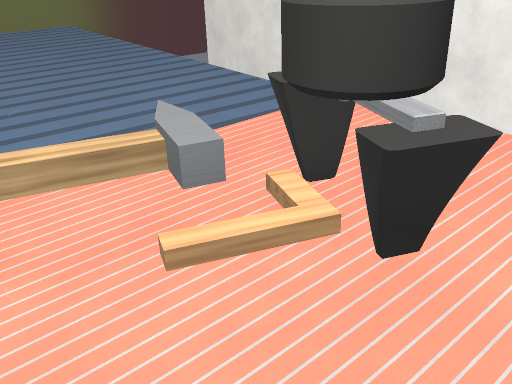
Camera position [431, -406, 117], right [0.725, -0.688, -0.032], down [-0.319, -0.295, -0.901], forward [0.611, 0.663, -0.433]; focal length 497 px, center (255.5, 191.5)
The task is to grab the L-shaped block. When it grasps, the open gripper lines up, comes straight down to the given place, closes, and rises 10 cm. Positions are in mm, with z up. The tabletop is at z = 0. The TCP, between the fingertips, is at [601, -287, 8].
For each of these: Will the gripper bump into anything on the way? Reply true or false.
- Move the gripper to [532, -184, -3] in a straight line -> true
